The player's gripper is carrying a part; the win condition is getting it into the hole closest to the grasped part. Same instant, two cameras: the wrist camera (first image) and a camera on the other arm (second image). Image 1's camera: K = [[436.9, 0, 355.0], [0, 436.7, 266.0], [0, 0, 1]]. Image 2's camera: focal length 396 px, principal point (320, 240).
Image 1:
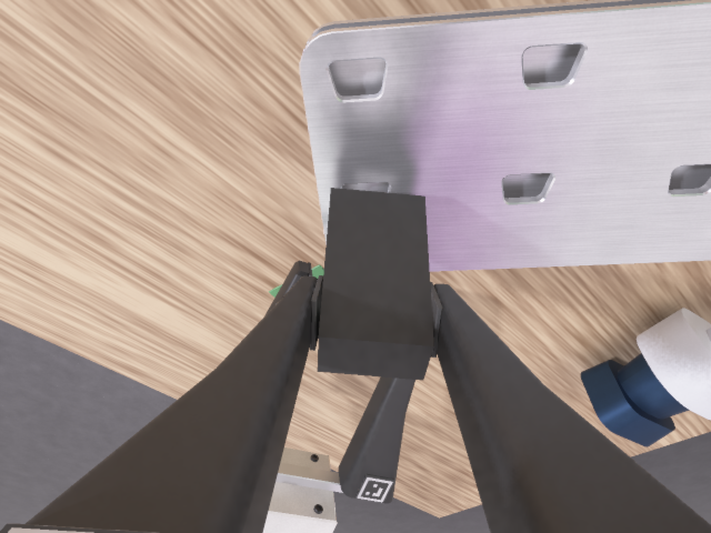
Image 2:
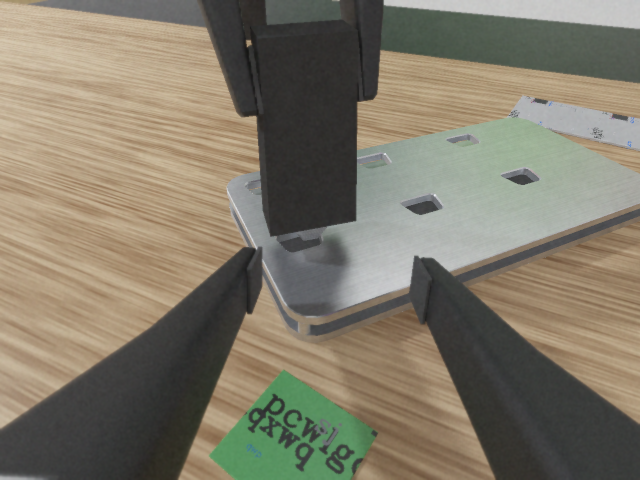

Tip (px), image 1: (375, 196)
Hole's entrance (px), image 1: (366, 197)
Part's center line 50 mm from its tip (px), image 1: (374, 274)
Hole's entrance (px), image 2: (301, 238)
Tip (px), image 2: (309, 235)
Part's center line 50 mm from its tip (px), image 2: (306, 133)
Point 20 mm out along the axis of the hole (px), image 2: (300, 202)
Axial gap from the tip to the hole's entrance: 0.2 mm
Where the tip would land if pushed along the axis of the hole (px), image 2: (309, 235)
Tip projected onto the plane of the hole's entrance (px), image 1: (375, 196)
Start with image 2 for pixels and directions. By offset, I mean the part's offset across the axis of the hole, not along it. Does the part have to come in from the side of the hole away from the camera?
Yes
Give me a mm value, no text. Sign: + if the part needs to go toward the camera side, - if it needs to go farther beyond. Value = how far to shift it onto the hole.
1.8
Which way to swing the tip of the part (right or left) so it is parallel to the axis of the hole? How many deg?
Left, 0.9°
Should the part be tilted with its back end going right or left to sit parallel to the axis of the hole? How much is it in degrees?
Right, 0.9°
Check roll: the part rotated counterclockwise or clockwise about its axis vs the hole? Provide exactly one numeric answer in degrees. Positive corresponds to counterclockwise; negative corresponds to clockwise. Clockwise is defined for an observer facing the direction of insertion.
-8.8
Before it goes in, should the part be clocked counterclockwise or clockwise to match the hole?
counterclockwise
